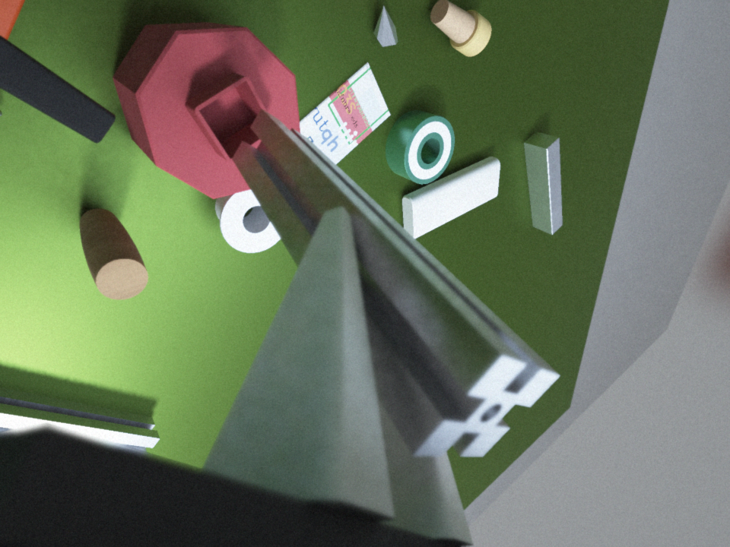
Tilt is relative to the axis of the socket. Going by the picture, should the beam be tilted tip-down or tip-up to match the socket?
tip-down
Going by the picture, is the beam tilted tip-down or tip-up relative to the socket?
tip-up
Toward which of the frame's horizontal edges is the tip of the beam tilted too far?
Toward the top edge
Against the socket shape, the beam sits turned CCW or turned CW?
CCW
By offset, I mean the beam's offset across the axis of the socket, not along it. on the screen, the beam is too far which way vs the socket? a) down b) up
a
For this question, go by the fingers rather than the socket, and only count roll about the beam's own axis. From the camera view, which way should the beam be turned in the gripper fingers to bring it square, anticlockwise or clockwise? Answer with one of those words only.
clockwise
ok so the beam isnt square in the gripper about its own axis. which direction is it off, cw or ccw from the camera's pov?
ccw
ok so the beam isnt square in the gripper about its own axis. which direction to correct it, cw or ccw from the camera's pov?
cw
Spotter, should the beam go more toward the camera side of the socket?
Yes
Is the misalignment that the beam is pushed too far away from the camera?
Yes
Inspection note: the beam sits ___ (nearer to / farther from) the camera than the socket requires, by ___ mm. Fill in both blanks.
Farther from, 2.3 mm
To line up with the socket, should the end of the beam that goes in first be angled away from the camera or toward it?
toward
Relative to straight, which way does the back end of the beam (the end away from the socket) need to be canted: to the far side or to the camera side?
Far side
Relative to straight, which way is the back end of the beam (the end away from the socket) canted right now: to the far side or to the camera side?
Camera side
